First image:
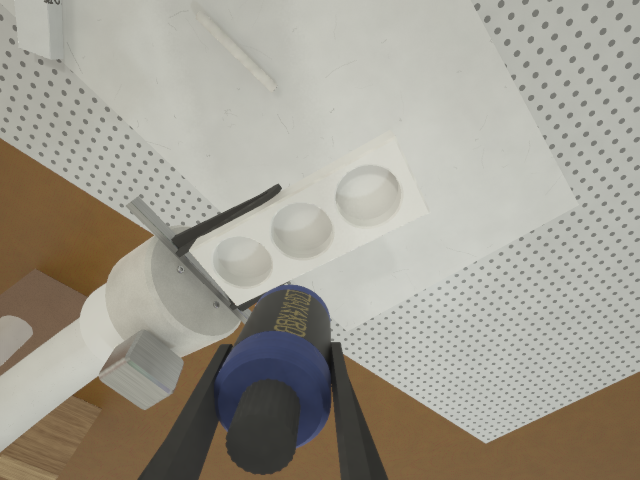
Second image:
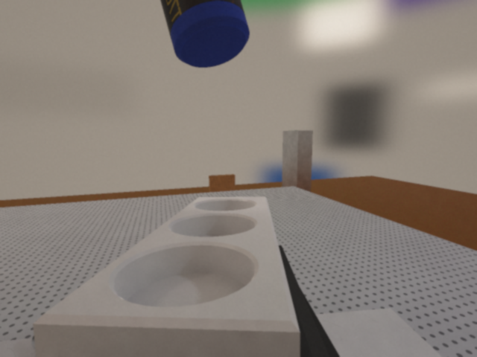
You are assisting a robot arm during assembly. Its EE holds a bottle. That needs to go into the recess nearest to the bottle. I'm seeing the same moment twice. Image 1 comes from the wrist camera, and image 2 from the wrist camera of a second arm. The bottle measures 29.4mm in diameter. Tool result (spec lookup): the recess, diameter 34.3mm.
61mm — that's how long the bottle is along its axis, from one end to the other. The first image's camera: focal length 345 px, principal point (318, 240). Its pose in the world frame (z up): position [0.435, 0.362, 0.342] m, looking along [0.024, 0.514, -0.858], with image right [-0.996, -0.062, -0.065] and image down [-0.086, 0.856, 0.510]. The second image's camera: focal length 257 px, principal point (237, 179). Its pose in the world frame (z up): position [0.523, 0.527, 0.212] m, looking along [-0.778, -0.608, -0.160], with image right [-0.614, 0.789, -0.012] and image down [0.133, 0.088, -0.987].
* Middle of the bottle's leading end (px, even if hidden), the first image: (291, 319)
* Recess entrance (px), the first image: (301, 232)
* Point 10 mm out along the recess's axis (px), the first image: (300, 241)
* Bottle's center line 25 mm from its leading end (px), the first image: (283, 353)
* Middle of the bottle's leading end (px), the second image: (213, 49)
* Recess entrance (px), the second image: (213, 222)
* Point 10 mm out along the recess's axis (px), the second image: (212, 198)
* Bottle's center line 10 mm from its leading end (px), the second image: (207, 24)
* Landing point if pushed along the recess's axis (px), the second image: (218, 223)
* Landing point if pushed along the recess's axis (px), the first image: (302, 236)
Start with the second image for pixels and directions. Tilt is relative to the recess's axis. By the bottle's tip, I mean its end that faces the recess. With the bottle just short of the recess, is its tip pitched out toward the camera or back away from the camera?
Out toward the camera
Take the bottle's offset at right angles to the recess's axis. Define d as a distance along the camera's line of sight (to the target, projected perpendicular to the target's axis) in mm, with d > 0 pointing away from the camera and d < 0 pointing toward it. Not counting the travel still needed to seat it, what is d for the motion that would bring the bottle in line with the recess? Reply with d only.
1.7
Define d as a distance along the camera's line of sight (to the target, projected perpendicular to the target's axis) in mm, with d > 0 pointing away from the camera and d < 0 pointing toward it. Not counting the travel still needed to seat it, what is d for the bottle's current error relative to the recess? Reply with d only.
-1.7
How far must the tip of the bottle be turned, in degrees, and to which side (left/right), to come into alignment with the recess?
14 degrees, left
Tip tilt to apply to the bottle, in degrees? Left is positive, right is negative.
+14°
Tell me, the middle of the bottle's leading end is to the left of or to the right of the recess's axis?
Right
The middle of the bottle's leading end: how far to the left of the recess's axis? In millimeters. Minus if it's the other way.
-2.0
